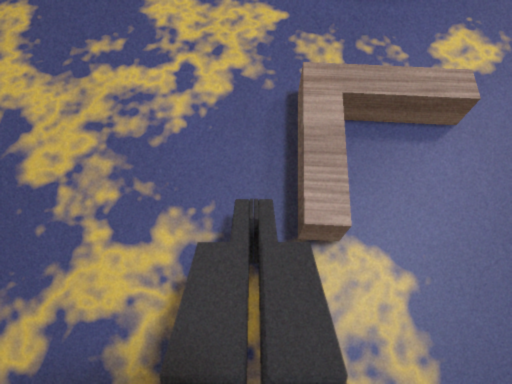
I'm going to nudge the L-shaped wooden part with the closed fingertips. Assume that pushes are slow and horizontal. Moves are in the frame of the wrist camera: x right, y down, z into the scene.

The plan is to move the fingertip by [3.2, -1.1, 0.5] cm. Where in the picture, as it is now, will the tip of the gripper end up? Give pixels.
[319, 195]

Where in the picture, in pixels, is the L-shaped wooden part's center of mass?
[356, 123]

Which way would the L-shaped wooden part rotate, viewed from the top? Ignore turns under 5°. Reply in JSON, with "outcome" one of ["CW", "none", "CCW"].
{"outcome": "CCW"}

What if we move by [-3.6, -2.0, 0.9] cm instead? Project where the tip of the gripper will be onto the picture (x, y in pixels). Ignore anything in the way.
[181, 179]

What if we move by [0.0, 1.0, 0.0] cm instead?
[253, 240]
